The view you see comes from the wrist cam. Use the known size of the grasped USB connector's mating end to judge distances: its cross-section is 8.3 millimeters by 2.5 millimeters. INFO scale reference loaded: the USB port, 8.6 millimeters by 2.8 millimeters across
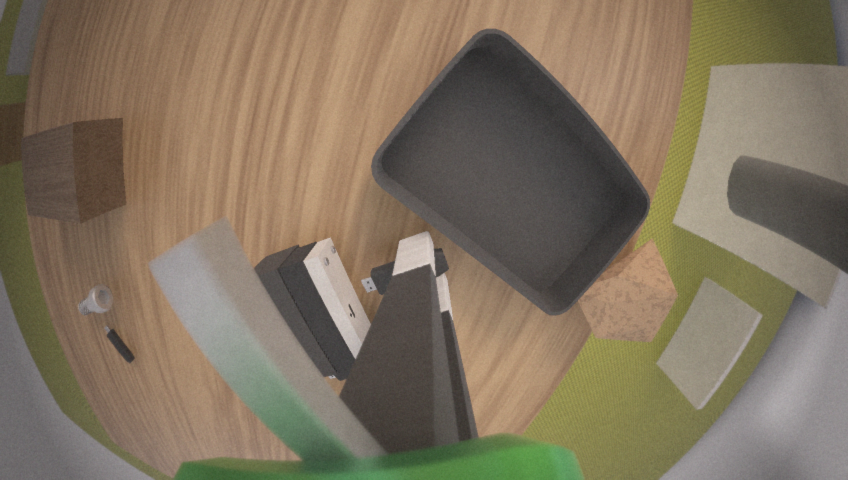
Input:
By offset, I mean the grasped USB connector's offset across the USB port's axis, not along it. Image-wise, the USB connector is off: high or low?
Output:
High
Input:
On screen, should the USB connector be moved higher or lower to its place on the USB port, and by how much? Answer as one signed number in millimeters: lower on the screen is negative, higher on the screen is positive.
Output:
-11 mm
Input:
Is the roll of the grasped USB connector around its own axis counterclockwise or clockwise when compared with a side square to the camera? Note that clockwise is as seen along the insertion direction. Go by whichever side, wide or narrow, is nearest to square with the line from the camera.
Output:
counterclockwise
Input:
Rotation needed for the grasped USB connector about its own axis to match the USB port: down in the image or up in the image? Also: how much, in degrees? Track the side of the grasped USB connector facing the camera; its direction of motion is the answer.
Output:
Can't tell exactly from this view: somewhere between 8° up and 23° down. A closer look or another angle would help.
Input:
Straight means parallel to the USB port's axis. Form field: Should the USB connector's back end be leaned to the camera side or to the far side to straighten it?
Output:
The back end should be leaned 4° to the far side.
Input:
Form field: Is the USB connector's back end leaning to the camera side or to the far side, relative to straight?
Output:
The back end leans 4° to the camera side.
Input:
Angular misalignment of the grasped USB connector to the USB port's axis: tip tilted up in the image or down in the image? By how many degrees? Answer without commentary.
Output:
1° down
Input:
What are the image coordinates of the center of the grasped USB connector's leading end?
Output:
(364, 286)
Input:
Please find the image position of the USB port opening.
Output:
(351, 310)
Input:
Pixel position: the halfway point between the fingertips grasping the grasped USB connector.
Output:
(424, 262)
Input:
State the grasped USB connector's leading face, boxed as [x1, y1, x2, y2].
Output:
[361, 279, 367, 292]
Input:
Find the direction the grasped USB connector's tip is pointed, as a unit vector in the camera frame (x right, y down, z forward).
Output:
[-0.94, 0.33, 0.12]
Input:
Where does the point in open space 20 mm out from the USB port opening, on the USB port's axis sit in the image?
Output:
(386, 301)
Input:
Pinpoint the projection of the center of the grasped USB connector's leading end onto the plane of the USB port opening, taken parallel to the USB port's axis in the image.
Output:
(346, 291)
